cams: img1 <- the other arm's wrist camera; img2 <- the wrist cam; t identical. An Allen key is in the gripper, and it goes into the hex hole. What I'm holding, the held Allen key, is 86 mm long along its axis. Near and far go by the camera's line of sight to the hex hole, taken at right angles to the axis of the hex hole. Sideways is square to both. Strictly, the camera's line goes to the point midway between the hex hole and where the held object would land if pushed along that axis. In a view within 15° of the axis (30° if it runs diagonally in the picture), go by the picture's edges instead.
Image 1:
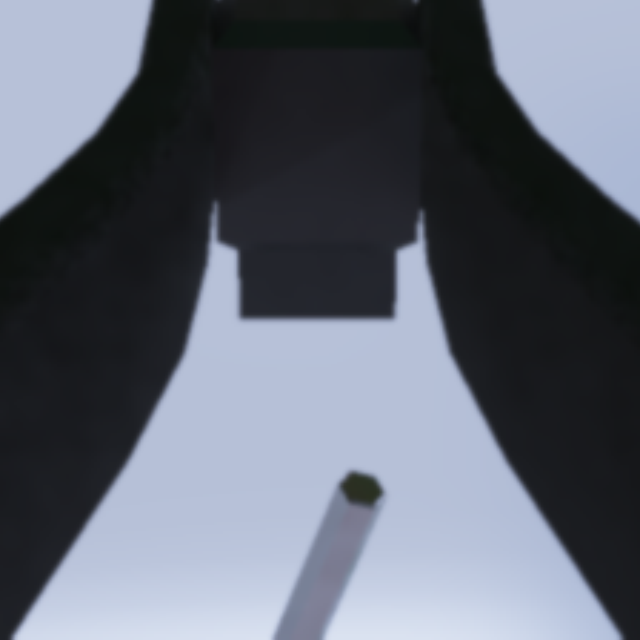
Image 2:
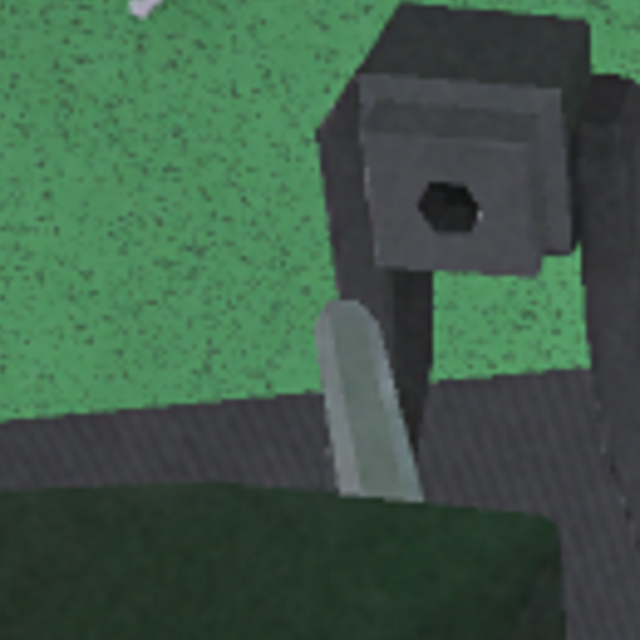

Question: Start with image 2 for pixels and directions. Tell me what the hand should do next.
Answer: Swing the Allen key's rear end 9 degrees left and 19 degrees farther from the camera, pivoting on its tip. Shift the Allen key 2.8 mm right and 2.5 mm closer to the camera. Then guide it straight in.
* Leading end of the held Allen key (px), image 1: (363, 487)
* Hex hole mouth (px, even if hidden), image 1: (317, 286)
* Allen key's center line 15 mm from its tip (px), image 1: (310, 610)
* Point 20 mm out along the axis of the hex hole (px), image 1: (317, 510)
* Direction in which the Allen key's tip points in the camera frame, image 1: [0.28, -0.81, -0.51]
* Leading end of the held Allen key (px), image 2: (345, 325)
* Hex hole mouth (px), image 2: (449, 208)
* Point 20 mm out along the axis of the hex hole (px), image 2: (391, 335)
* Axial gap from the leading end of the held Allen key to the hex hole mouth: 17.2 mm
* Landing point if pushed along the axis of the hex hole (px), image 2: (399, 217)
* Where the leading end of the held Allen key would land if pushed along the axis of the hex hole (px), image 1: (365, 293)
